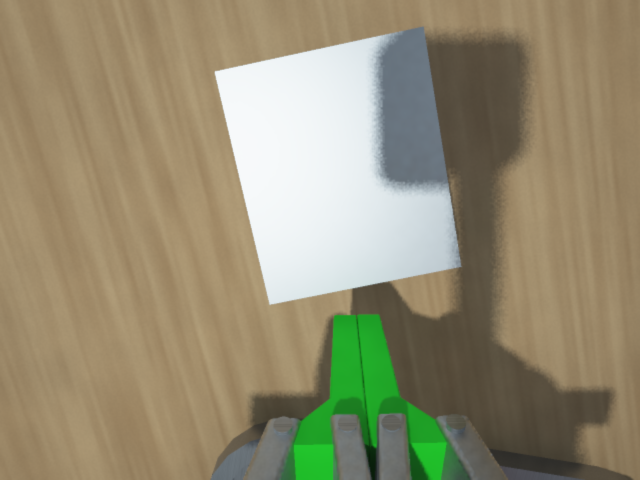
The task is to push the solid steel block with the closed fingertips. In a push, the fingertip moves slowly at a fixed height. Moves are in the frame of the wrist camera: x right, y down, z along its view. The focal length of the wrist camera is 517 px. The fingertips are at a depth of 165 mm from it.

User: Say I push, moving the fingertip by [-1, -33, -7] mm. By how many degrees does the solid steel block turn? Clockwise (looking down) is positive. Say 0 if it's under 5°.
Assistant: 0

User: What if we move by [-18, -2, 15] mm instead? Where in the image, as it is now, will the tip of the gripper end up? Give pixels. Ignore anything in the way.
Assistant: [301, 326]

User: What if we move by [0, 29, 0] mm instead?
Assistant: [356, 430]

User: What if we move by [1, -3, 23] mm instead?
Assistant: [353, 319]

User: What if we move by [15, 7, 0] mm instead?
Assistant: [402, 361]

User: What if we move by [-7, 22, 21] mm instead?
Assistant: [332, 388]

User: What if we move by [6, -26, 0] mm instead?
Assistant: [375, 258]
